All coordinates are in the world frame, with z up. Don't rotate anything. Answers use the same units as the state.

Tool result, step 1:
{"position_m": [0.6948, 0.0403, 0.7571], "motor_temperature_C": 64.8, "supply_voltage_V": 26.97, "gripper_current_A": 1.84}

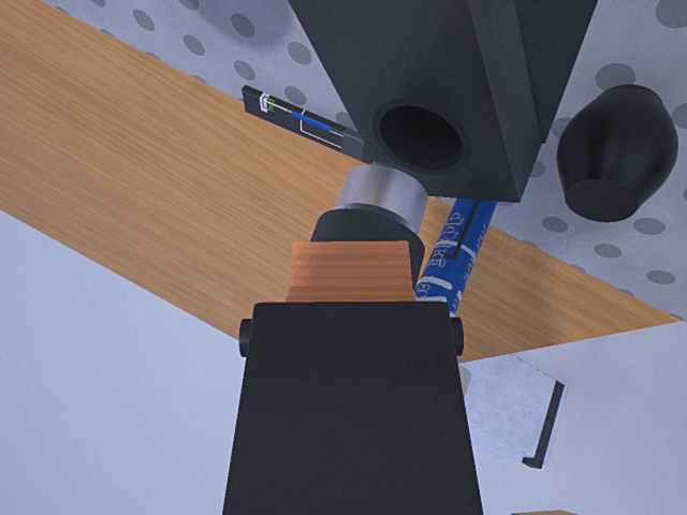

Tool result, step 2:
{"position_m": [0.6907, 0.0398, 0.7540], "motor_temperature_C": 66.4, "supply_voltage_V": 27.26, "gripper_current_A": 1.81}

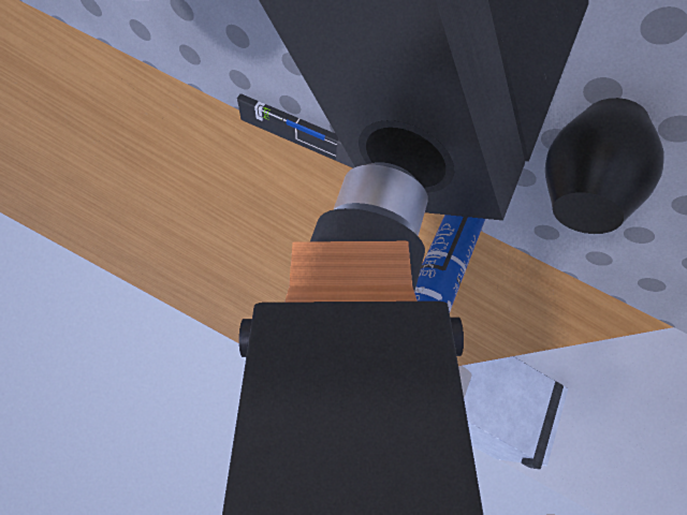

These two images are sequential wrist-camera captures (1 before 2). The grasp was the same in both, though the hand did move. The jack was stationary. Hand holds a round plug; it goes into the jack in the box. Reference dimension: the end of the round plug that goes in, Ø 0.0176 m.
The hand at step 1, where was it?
[0.6948, 0.0403, 0.7571]
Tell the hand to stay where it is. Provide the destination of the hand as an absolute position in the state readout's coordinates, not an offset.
[0.6907, 0.0398, 0.7540]
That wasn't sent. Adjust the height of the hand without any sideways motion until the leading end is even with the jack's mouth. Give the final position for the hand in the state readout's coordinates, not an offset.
[0.6907, 0.0398, 0.7466]
